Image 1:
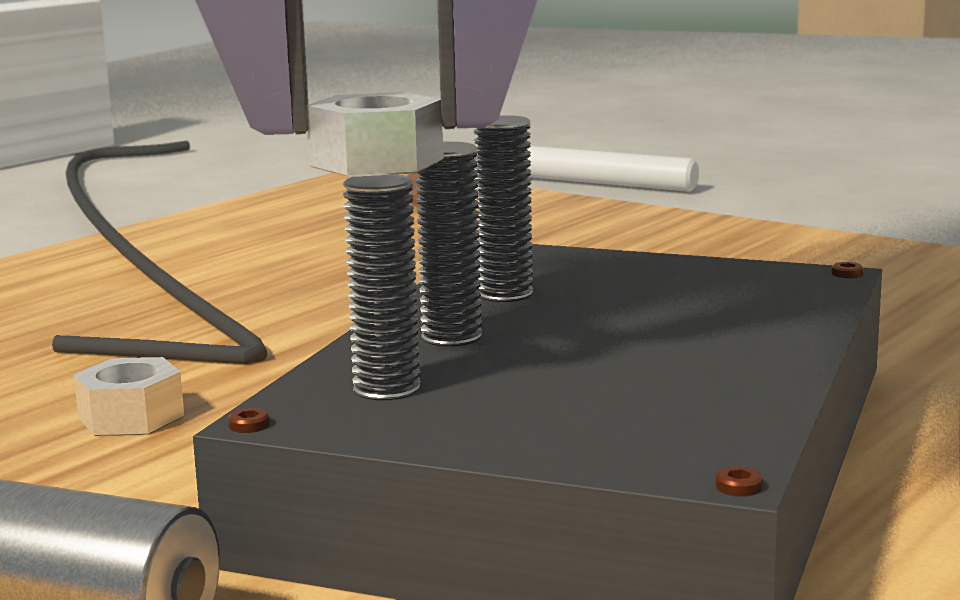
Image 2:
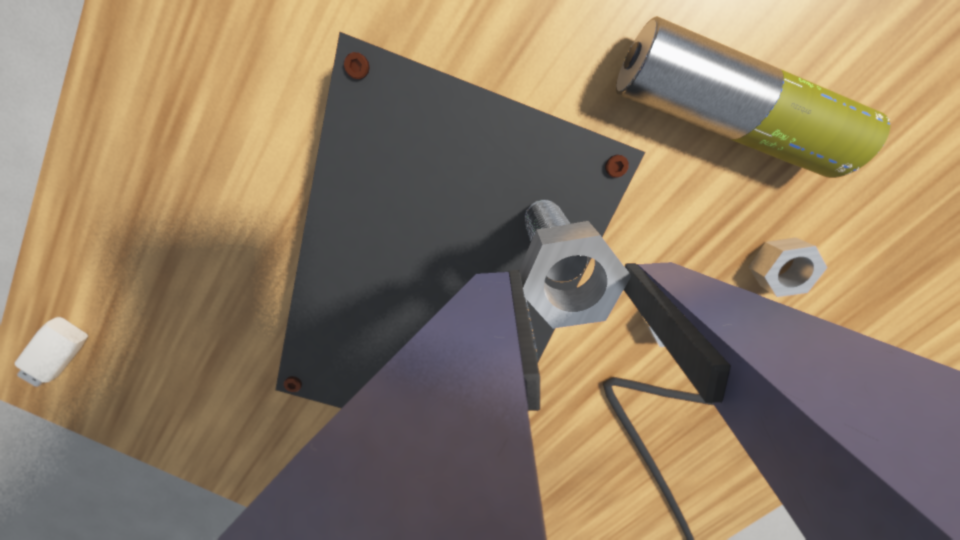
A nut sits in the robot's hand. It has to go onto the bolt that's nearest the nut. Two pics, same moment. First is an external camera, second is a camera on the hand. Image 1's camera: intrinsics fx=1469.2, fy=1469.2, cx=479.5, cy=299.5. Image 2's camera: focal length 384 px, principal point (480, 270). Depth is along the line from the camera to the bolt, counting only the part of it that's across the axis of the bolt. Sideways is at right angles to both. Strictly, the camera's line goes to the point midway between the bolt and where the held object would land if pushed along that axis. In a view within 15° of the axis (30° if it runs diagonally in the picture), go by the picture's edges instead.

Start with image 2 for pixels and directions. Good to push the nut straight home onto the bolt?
Yes. It's lined up and straight, so guide it straight on.
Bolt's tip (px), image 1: (377, 180)
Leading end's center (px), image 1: (376, 163)
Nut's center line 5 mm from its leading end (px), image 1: (375, 127)
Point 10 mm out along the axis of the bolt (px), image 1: (374, 107)
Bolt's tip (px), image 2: (563, 260)
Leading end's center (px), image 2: (566, 265)
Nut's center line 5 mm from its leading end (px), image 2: (571, 275)
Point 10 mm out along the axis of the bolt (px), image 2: (574, 282)
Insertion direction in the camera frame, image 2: [0.02, -0.40, 0.92]
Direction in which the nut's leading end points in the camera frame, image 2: [0.02, -0.40, 0.92]
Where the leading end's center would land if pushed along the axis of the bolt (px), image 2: (563, 260)
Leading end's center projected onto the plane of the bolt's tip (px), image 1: (377, 180)
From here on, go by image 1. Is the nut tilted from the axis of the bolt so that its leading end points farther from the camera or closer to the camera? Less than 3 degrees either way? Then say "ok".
ok
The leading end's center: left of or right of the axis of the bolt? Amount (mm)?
0 mm
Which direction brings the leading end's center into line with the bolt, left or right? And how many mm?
0 mm
